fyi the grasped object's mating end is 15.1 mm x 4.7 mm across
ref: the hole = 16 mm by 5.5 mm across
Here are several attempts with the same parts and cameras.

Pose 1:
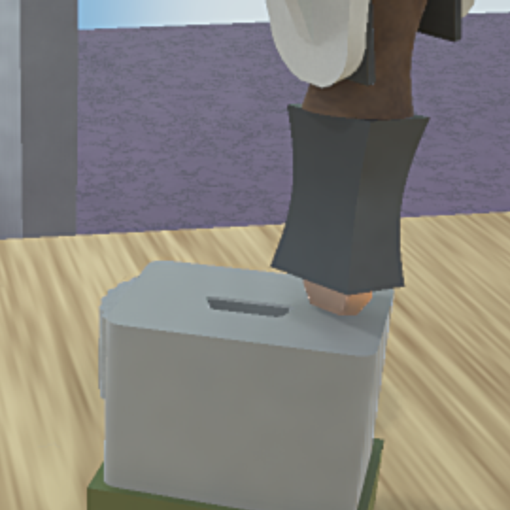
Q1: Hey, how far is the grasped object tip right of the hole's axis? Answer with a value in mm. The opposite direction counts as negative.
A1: 15.3
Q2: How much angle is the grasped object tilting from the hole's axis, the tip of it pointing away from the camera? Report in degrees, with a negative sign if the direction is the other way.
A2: -6
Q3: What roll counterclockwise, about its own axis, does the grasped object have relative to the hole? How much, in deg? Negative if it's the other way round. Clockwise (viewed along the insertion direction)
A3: -41
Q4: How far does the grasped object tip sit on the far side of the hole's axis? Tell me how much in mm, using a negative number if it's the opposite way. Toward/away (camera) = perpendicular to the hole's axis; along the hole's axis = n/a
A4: -1.7

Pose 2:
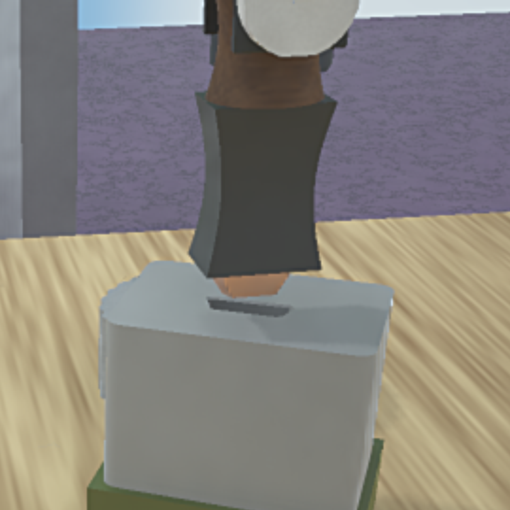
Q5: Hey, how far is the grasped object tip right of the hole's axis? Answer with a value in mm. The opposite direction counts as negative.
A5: 0.5
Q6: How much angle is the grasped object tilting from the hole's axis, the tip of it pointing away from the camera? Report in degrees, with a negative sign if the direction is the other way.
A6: -1
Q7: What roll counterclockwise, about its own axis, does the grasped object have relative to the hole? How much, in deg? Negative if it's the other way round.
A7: 28
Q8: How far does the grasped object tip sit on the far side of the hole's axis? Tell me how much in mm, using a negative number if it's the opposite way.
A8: -4.7
